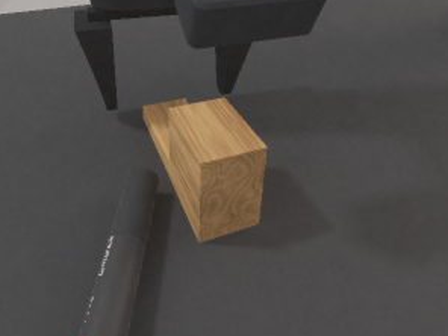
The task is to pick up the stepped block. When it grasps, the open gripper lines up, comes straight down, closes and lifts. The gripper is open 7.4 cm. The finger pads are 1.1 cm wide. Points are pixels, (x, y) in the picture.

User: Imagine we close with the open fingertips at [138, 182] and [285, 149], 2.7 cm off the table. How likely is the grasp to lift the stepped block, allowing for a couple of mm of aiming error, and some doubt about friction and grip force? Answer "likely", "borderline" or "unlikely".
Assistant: likely
